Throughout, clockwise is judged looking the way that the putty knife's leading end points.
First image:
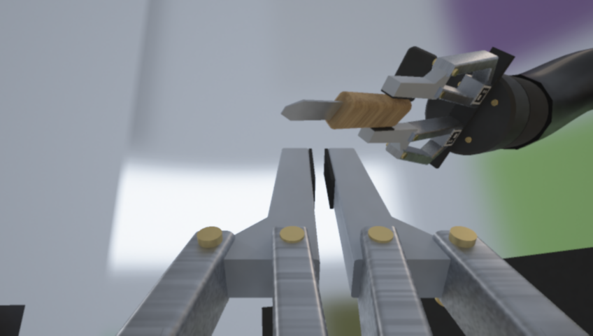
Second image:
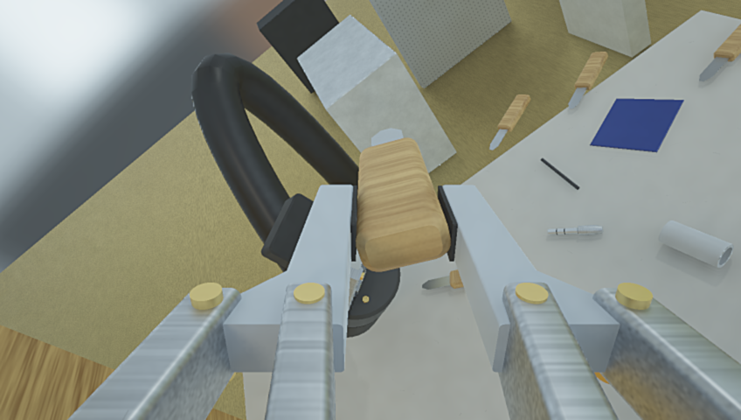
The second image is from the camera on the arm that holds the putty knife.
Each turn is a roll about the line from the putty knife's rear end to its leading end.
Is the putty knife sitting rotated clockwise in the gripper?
no
